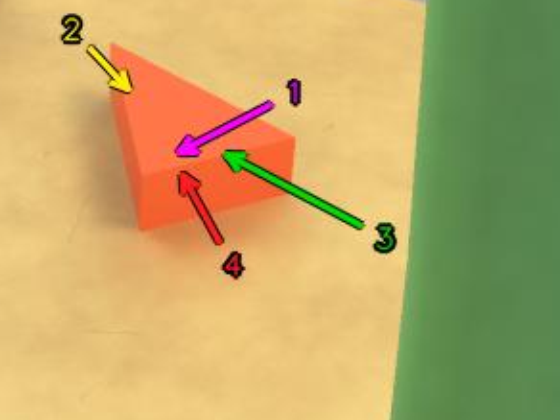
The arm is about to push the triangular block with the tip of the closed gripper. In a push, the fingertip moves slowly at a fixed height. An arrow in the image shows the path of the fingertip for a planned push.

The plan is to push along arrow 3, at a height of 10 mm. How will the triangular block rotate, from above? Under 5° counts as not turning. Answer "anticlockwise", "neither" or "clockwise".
anticlockwise
